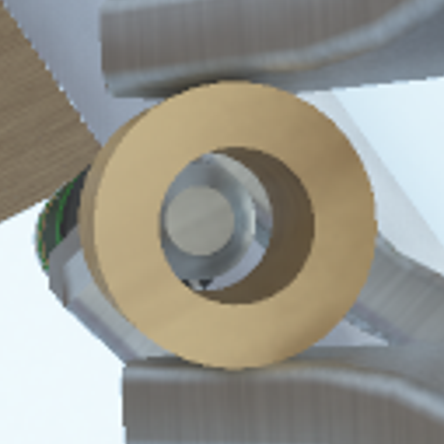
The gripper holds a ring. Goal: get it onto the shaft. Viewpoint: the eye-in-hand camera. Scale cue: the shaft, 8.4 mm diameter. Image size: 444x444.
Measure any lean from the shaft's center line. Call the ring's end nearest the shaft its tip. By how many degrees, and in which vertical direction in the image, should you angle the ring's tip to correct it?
2.0° down
